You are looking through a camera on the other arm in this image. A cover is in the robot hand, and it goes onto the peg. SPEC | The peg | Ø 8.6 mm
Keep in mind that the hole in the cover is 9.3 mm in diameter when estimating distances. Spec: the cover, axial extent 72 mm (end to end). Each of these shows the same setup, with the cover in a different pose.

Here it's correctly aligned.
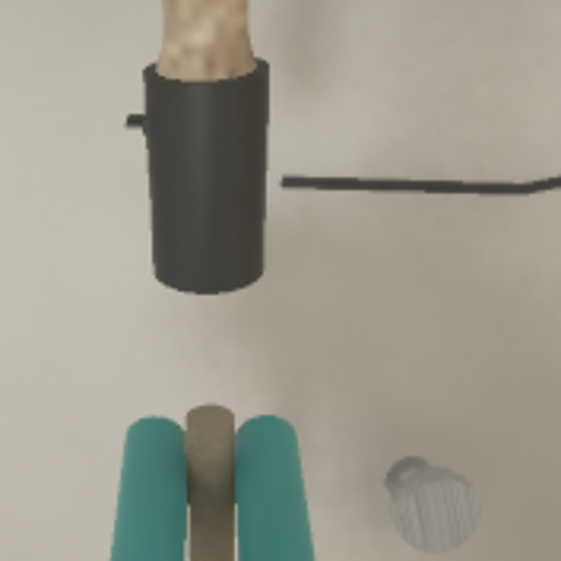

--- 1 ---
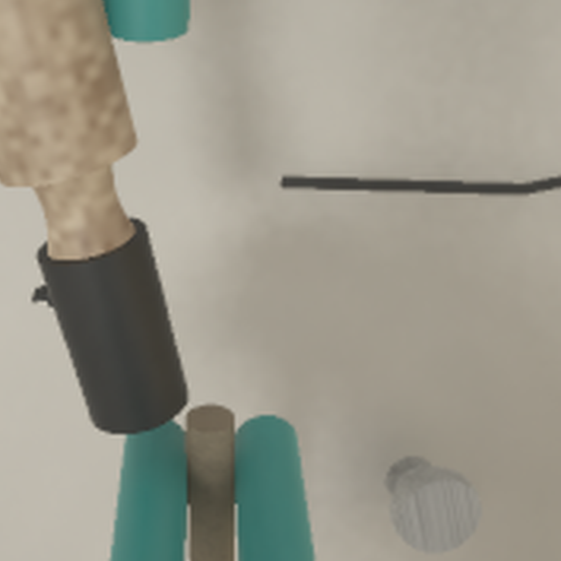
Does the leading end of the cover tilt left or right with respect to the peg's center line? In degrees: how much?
Right, 11°

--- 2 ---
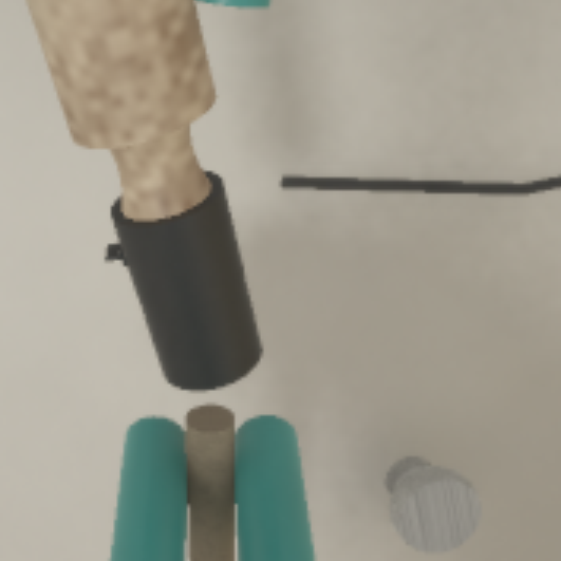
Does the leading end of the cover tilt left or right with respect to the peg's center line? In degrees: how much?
Right, 12°

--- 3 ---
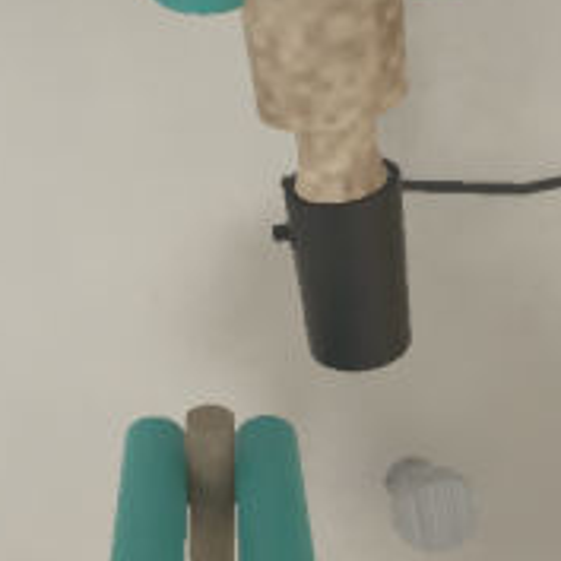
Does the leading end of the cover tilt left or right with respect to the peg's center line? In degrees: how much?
Right, 10°

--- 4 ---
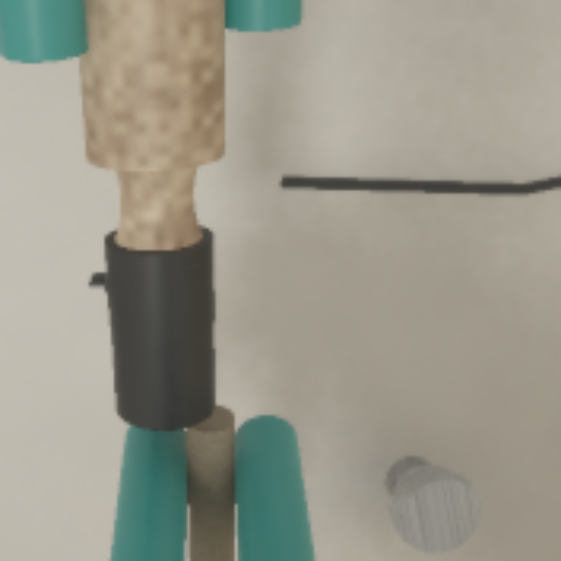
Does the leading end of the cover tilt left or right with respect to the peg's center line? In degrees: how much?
0°

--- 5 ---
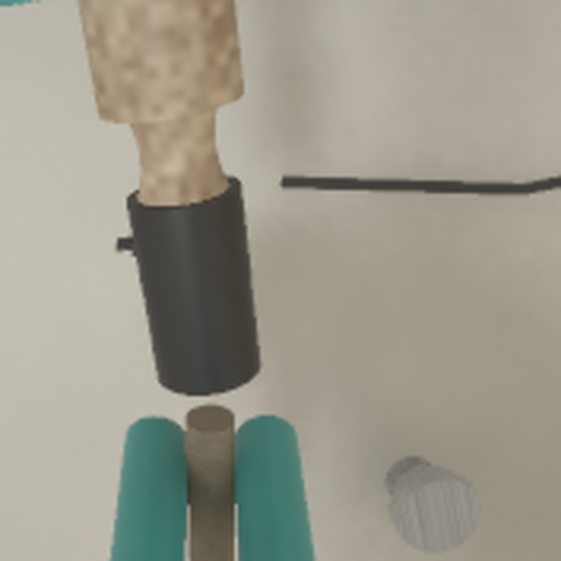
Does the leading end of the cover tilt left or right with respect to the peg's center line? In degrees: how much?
Right, 7°
